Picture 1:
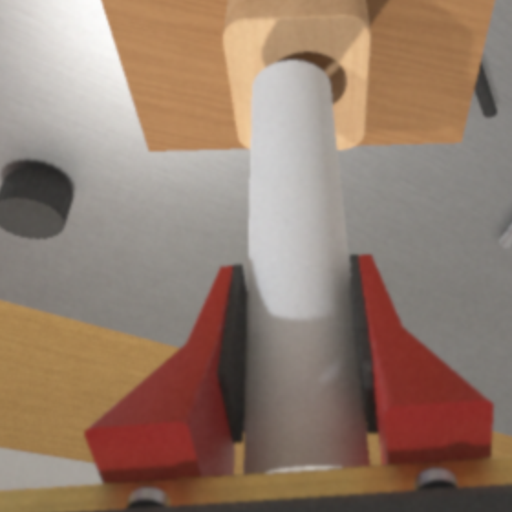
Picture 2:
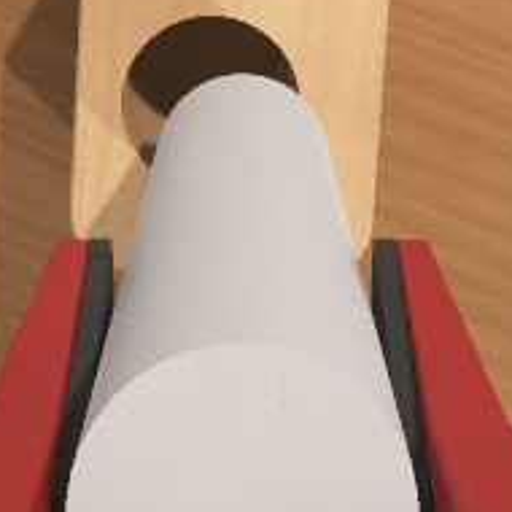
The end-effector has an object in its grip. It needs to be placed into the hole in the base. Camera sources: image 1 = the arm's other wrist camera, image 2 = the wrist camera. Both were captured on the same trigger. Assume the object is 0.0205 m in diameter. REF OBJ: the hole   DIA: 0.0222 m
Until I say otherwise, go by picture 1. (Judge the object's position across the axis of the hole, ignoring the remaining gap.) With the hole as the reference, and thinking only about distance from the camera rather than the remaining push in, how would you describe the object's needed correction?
Further from the camera
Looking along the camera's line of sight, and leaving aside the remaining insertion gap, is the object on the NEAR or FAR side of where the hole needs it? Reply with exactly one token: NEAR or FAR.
NEAR
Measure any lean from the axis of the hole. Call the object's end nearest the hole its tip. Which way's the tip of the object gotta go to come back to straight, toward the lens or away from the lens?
Away
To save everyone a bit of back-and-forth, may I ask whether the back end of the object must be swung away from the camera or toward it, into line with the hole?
Toward
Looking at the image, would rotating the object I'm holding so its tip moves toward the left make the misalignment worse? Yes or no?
Yes
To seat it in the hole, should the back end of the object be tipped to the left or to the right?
left
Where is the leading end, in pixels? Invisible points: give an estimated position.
(291, 87)
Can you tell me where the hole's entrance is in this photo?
(306, 83)
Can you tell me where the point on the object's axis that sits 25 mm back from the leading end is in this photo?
(294, 162)
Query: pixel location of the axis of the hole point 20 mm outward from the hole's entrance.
(308, 136)
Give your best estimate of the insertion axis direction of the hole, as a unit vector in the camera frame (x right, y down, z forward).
[-0.01, -0.72, 0.70]
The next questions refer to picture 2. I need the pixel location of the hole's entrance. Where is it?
(210, 103)
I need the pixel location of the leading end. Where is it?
(242, 157)
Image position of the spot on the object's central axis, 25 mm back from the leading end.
(242, 212)
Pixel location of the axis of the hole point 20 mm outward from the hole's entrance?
(211, 144)
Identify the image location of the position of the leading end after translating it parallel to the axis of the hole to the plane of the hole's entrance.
(241, 142)
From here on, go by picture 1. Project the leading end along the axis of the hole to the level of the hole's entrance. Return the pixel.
(291, 70)
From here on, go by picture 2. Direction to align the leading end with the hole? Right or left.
Left
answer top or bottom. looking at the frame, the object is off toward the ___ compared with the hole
bottom
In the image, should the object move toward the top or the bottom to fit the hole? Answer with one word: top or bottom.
top
